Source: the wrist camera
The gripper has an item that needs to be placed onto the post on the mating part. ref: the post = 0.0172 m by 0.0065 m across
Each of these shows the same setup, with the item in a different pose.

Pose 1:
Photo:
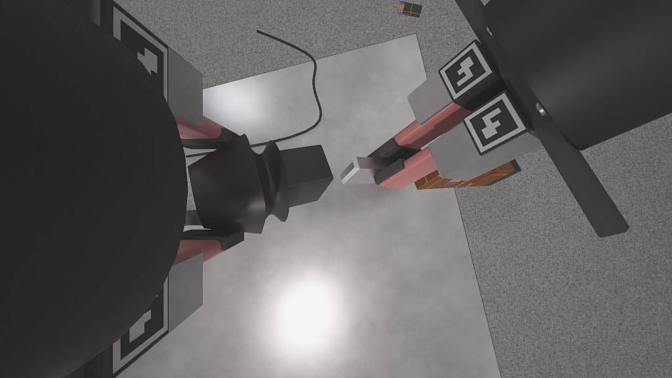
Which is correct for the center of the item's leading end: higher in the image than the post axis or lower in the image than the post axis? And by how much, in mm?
1 mm lower
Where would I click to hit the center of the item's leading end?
[319, 174]
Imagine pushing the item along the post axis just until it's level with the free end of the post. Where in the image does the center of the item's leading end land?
[343, 174]
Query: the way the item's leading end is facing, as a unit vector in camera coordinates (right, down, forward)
[0.89, -0.20, 0.42]

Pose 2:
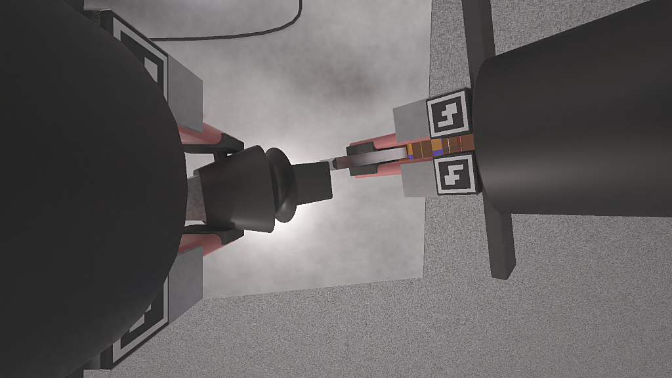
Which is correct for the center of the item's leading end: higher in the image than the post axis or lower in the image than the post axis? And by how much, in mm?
7 mm lower
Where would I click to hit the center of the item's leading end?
[316, 179]
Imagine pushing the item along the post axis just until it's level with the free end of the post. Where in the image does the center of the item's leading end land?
[332, 176]
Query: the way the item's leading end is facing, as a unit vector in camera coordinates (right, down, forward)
[0.82, -0.14, 0.55]

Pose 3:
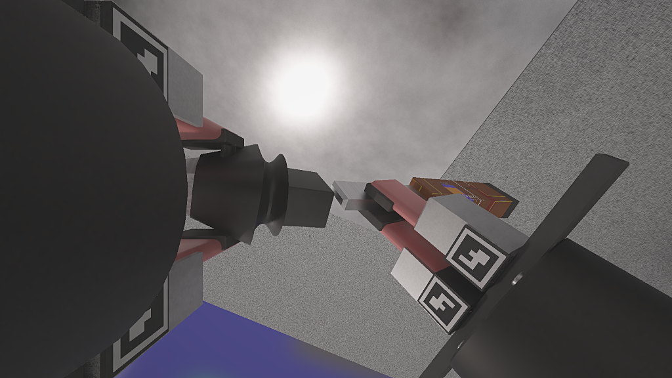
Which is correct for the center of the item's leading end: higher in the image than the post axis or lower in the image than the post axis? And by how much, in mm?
2 mm lower
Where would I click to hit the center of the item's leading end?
[320, 198]
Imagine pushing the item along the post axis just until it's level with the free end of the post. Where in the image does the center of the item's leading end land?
[334, 198]
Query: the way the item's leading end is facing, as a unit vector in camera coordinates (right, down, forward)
[0.90, 0.12, 0.42]

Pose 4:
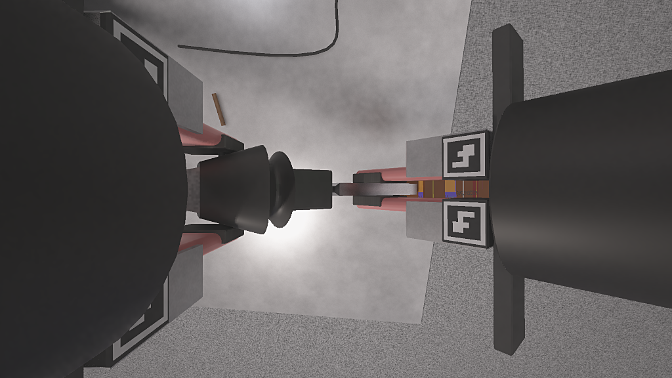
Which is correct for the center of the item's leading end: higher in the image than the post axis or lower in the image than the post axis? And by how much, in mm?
0 mm
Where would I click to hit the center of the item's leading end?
[318, 189]
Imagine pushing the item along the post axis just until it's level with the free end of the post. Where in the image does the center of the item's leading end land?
[328, 189]
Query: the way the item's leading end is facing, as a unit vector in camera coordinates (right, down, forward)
[0.86, 0.00, 0.51]

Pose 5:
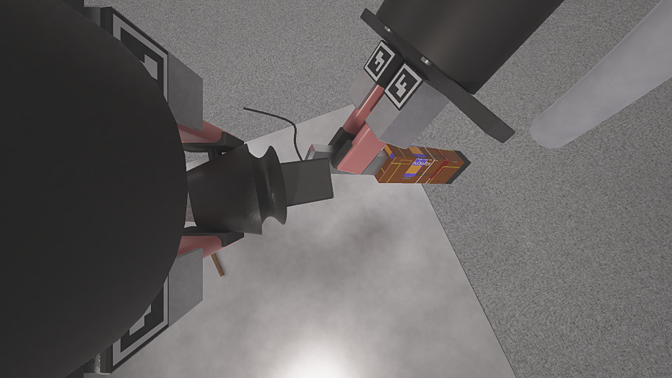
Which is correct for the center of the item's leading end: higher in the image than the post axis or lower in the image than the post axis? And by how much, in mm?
10 mm lower
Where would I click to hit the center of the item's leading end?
[320, 178]
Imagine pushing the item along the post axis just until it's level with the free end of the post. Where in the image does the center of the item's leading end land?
[331, 178]
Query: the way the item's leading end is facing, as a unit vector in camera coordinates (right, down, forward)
[0.92, -0.16, 0.36]

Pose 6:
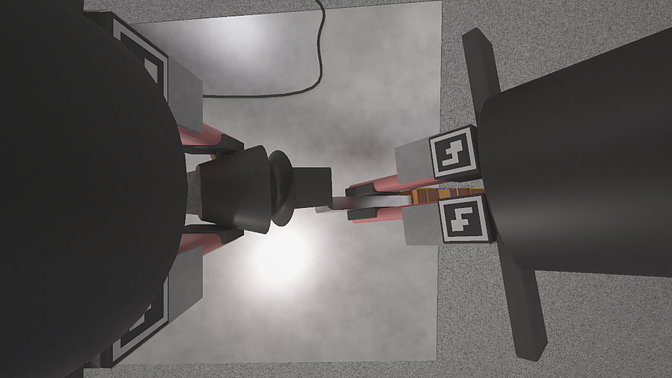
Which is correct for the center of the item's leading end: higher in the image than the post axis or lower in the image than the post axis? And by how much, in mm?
10 mm higher
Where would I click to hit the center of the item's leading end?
[318, 186]
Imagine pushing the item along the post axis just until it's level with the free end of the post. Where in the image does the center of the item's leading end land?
[319, 186]
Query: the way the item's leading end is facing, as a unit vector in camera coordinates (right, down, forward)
[0.85, -0.05, 0.53]

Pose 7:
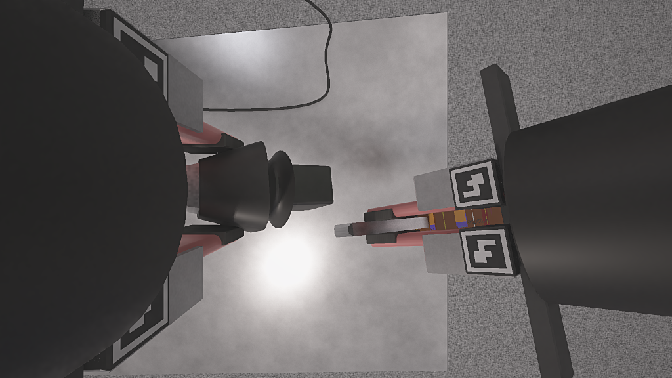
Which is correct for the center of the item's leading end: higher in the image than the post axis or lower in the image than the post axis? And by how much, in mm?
21 mm higher
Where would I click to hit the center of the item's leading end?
[318, 189]
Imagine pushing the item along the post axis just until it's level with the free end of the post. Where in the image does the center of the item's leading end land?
[337, 189]
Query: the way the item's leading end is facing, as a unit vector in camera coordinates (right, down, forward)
[0.86, 0.00, 0.51]

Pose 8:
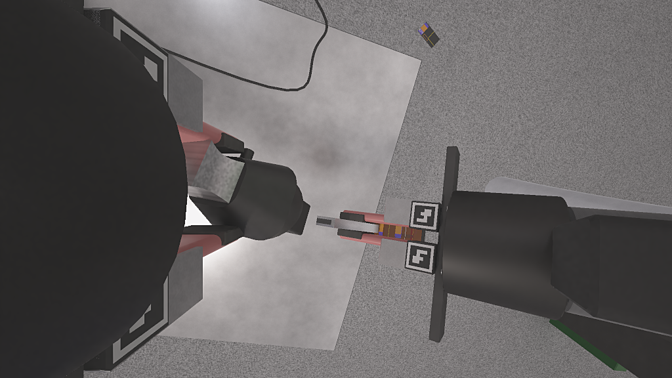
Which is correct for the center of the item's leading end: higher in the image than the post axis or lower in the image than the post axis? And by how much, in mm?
0 mm
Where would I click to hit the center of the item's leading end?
[285, 216]
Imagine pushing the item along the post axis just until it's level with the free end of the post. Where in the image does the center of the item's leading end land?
[325, 221]
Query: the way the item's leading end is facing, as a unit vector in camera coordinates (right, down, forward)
[0.34, 0.37, 0.86]
